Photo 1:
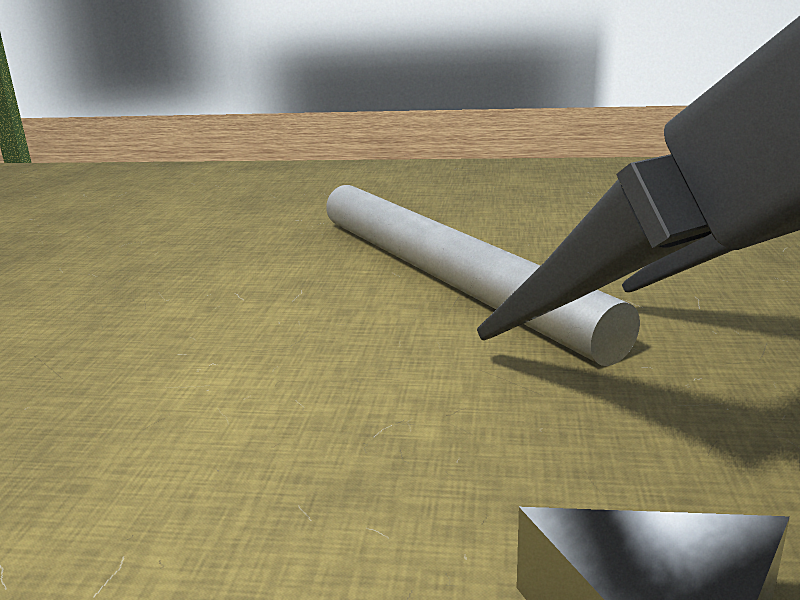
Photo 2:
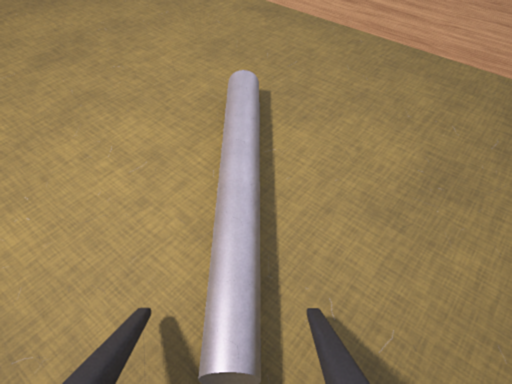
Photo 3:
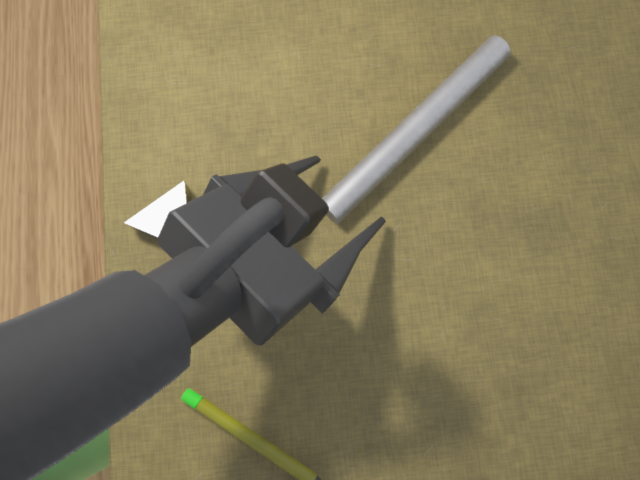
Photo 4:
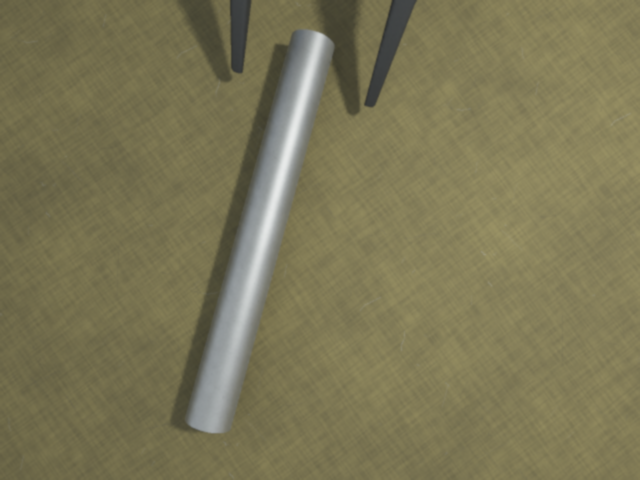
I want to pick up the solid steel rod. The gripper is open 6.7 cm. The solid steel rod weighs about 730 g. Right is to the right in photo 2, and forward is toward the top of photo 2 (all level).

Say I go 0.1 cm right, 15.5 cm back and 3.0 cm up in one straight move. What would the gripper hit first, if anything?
Nothing
